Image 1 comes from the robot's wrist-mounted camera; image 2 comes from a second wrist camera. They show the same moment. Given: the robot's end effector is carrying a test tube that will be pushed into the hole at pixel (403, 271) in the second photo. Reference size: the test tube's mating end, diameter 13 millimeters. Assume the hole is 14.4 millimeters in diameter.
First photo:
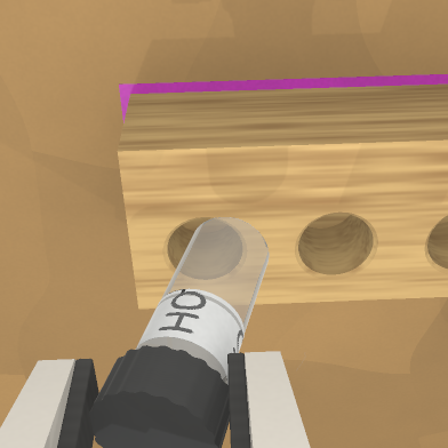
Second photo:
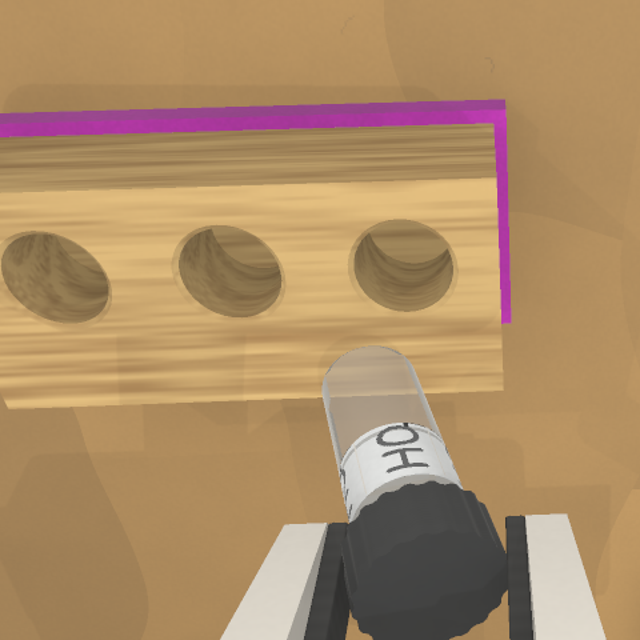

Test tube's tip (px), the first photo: (231, 246)
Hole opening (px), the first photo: (205, 252)
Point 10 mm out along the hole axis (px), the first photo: (205, 285)
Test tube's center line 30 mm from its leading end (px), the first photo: (176, 381)
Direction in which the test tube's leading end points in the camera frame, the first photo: [0.23, -0.58, 0.78]
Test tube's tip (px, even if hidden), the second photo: (369, 383)
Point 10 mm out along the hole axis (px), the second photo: (397, 304)
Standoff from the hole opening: 1.31 cm
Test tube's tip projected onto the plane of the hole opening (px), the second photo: (378, 334)
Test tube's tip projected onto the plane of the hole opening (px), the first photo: (229, 204)
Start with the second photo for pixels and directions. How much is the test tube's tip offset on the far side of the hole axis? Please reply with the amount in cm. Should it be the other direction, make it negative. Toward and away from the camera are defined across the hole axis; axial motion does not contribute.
+1.13
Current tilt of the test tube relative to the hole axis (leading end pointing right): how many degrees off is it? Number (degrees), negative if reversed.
-15.0
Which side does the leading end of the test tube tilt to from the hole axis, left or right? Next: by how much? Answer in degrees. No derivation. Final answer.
Left, 15.0°
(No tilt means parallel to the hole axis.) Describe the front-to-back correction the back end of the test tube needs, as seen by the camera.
Leaning away from the camera
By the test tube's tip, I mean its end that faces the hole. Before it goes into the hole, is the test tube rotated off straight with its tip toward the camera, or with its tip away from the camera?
It's rotated with its tip away from the camera.
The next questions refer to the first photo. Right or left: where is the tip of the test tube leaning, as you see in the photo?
right
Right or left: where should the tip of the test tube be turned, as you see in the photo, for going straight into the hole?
left
